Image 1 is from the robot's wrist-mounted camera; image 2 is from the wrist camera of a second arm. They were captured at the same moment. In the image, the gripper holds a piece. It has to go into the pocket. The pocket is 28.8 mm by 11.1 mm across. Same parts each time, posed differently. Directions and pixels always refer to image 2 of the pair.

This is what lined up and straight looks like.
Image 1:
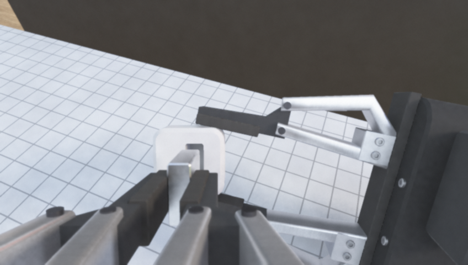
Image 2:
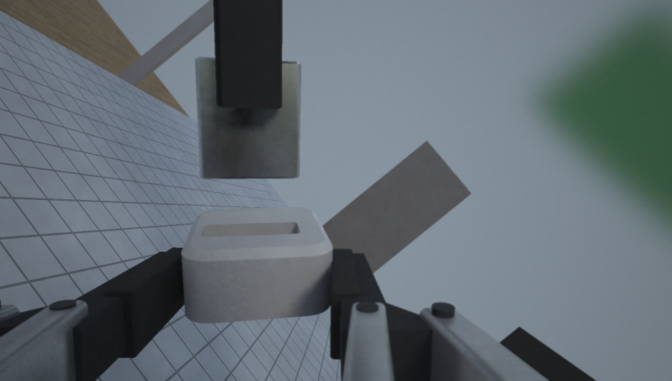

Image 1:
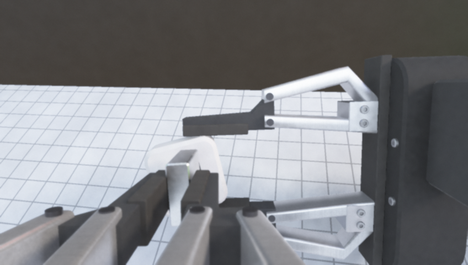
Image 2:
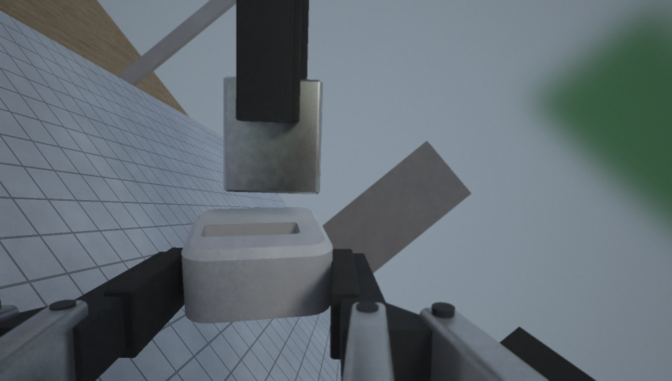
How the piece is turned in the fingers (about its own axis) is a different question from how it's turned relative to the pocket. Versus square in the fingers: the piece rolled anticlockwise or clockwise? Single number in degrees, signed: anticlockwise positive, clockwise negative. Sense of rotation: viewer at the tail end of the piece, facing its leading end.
3
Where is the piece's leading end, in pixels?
[273, 191]
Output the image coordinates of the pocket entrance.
[251, 229]

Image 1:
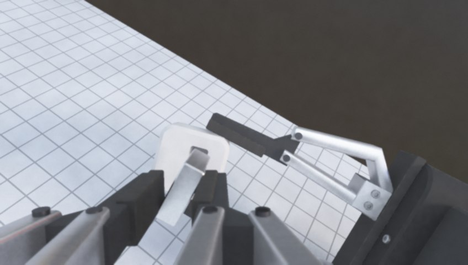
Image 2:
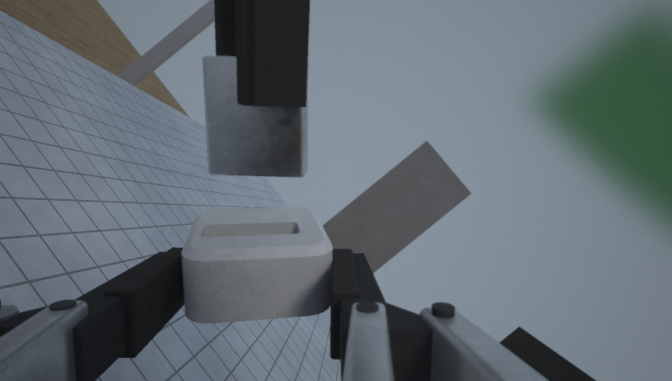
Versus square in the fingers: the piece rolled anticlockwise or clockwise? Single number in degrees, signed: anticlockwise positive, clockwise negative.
-29
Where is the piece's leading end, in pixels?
[259, 173]
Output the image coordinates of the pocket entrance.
[251, 229]

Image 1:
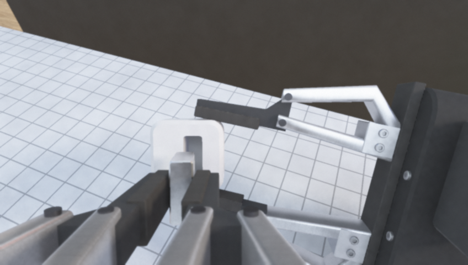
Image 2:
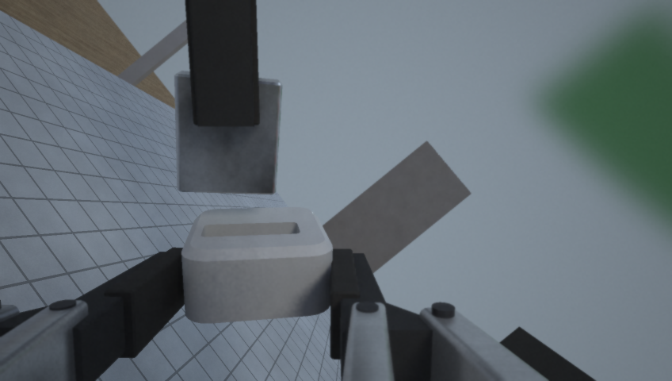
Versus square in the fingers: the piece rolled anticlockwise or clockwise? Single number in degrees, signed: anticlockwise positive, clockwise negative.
0
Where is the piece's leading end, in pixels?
[228, 188]
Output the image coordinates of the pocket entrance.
[251, 229]

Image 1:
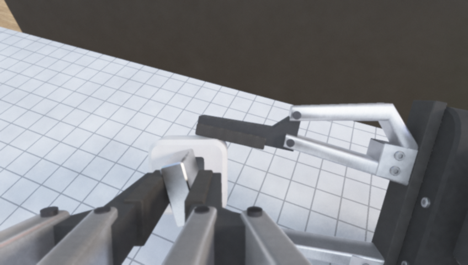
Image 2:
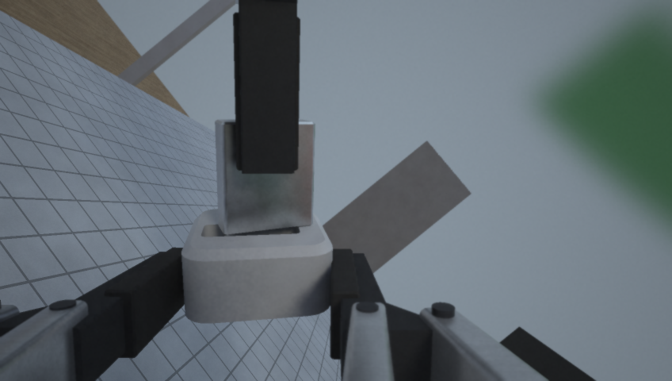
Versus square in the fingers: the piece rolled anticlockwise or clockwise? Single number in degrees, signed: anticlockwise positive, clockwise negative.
14
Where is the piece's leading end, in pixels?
[266, 226]
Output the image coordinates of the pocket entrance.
[251, 229]

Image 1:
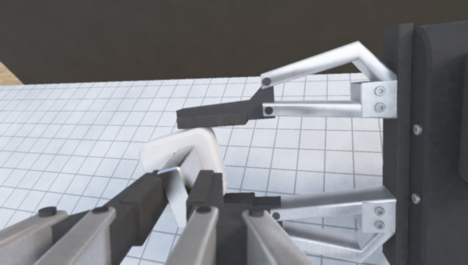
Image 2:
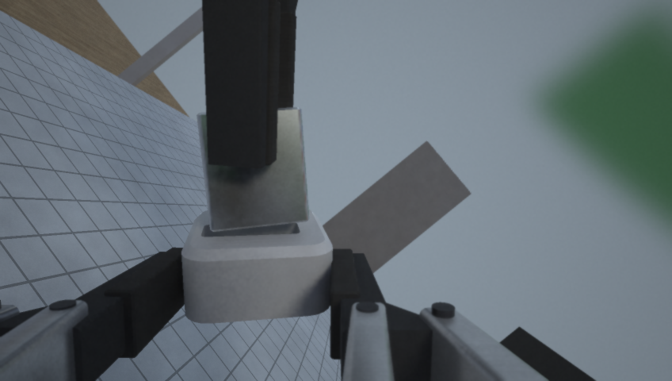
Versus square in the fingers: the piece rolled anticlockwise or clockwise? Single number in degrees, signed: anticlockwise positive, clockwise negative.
17
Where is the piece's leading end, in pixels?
[260, 222]
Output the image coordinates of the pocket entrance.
[251, 229]
